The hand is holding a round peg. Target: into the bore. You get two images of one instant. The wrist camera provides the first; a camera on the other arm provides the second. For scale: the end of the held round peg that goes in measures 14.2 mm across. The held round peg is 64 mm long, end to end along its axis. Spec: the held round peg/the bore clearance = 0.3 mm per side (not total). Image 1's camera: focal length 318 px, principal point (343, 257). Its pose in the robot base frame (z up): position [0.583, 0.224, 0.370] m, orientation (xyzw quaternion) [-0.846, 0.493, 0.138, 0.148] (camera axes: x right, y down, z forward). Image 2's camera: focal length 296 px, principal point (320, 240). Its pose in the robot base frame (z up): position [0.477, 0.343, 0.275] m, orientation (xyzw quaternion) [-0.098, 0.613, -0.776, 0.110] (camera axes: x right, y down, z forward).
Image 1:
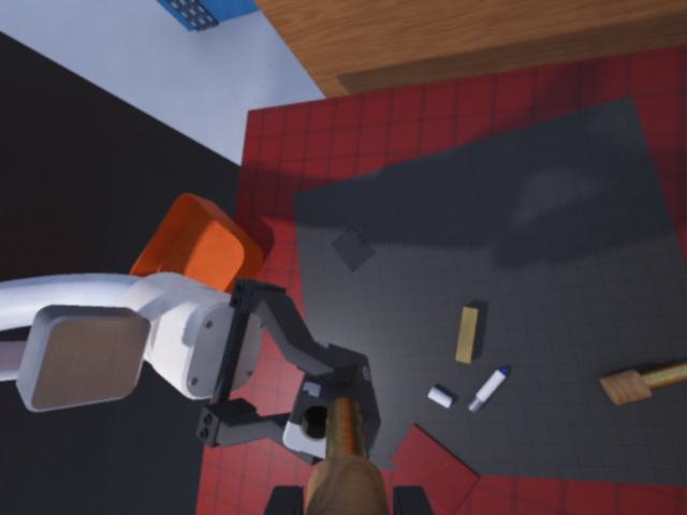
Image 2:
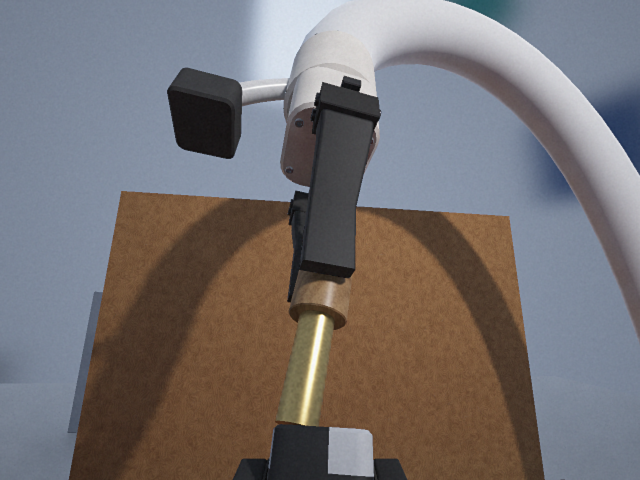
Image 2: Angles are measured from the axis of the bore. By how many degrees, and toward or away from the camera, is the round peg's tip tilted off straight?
3 degrees, toward the camera.
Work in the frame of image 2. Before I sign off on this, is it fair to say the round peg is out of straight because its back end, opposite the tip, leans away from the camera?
Yes
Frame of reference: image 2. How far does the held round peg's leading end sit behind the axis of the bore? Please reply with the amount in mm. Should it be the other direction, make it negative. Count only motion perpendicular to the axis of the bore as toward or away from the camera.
+10.0
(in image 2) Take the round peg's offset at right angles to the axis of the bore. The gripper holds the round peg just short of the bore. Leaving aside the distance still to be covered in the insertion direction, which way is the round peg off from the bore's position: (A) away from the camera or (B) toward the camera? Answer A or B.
A
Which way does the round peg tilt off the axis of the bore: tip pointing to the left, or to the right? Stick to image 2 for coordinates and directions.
Left
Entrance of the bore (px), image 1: (318, 423)
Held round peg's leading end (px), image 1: (344, 413)
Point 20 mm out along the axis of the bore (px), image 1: (313, 452)
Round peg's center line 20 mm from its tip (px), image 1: (345, 447)
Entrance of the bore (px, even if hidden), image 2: (319, 429)
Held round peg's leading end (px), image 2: (296, 426)
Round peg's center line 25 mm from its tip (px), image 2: (311, 348)
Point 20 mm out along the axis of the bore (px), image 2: (323, 357)
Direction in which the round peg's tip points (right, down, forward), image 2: [-0.17, 0.76, -0.62]
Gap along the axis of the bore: 1.0 mm
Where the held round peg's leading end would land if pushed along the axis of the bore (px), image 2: (296, 430)
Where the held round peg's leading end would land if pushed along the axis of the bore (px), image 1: (344, 411)
